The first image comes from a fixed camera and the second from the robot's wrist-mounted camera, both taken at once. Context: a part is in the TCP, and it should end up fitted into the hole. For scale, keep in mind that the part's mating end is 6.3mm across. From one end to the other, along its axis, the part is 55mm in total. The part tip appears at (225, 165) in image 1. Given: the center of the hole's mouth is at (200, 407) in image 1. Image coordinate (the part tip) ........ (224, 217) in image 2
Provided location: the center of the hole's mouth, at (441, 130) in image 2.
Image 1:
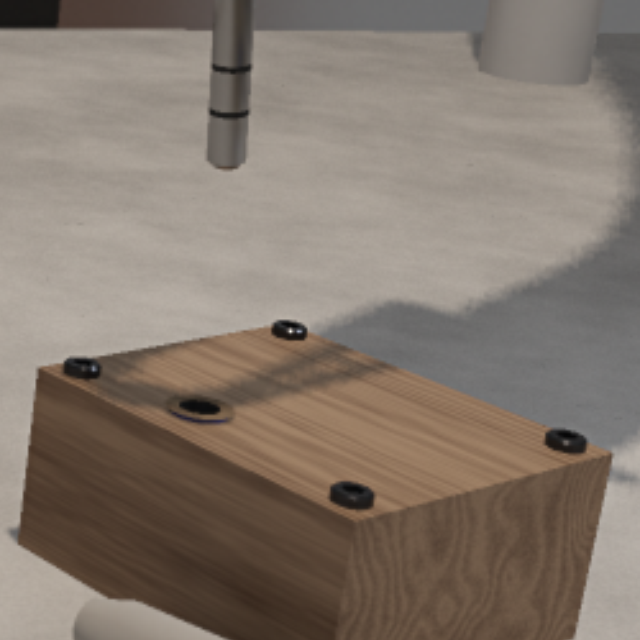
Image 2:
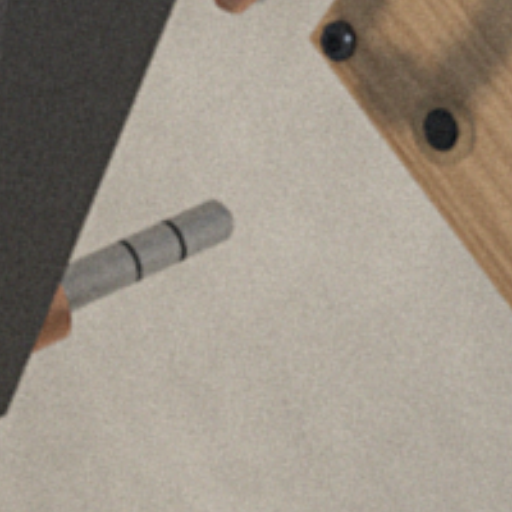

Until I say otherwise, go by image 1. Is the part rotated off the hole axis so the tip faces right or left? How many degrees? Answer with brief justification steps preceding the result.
Tip at (225, 165)
20 mm back along its center line: (232, 46)
If it were straight, that would be at (243, 43)
The difference has a component of 10.0 px left
At about 6.46 px/mm, that's 10.0 / 6.46 = 1.5 mm
Its tail end leans asin(1.5 / 20) = 4° that way, so its tip points right
Final answer: right, 4°
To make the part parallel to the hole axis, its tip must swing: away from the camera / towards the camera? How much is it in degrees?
towards, 7°
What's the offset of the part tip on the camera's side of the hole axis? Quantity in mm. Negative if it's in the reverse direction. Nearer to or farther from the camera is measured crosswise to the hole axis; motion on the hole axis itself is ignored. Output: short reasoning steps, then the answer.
Image 1: tip at (225, 165), hole at (200, 407)
Image 2: tip at (224, 217), hole at (441, 130)
Let g be the gap along the axis, d the offset away from image 1's camera, and s the offset to the right in image 1
s ≈ -1.4 mm
In image 1 it looks 39.5 mm out along the axis: 0.94 g + 0.34 d = 39.5
In image 2 it looks 1.8 mm across the axis (down is positive): -0.92 d + 0.39 s = 1.8
Solving: g = 42.9 mm, d = -2.6 mm
Final answer: 2.6
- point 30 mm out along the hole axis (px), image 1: (224, 238)
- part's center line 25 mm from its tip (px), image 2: (77, 284)
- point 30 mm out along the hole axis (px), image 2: (296, 179)
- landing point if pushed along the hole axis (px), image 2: (433, 144)
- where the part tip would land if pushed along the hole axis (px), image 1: (191, 411)
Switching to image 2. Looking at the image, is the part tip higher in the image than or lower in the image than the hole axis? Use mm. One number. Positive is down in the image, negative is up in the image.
1.7
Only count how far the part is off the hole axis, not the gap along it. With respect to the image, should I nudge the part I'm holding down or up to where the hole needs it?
up
